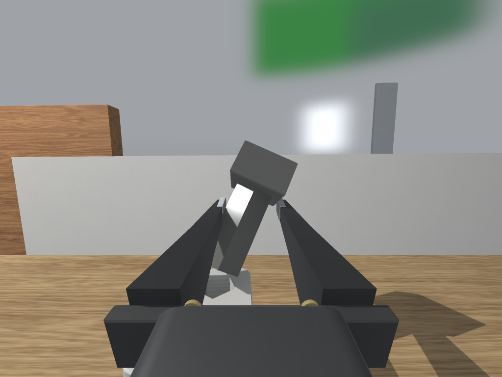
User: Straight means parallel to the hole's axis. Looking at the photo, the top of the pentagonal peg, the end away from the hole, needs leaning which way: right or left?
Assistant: left

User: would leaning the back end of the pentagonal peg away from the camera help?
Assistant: no

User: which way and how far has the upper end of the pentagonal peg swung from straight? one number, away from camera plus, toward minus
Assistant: +19°

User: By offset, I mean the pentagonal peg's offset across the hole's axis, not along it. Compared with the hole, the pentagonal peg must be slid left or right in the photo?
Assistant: Left

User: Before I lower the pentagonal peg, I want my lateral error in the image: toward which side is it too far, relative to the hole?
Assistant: The right.

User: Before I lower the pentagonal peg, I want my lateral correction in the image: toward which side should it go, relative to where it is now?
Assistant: The left.
